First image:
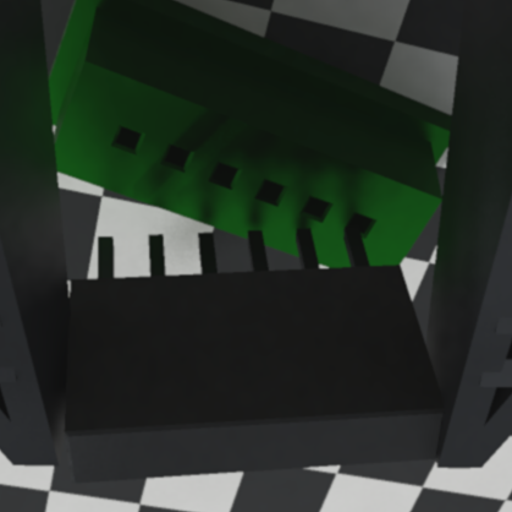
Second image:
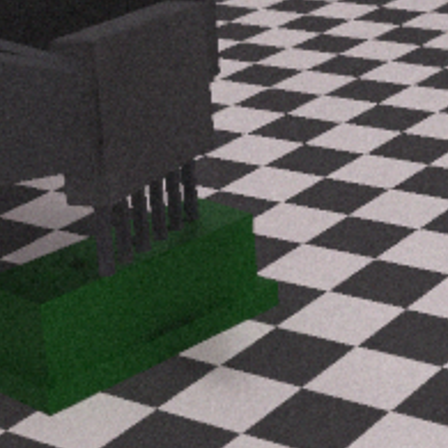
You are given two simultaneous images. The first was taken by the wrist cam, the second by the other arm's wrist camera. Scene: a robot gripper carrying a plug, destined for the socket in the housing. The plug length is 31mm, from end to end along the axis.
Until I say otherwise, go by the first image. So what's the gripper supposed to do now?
Tilt the plug's rear end 5° to the left and 2° further from the camera, pivoting on its leading end. Twist it 23° clockwise, as seen from its rear end. Move the plug 1.8 mm to the right and 5.6 mm nearer to the camera. Then push it straight in.
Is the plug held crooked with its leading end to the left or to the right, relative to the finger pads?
left
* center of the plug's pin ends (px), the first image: (230, 237)
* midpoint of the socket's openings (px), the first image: (248, 184)
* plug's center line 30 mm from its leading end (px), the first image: (258, 441)
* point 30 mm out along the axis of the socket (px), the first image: (247, 393)
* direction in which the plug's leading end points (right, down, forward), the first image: [-0.13, -0.67, 0.73]
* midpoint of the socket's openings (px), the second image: (122, 245)
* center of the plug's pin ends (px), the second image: (152, 245)
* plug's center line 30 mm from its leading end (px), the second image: (132, 25)
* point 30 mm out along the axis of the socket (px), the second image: (99, 35)
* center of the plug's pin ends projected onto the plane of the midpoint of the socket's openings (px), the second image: (153, 254)
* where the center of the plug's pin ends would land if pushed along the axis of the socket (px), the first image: (230, 229)
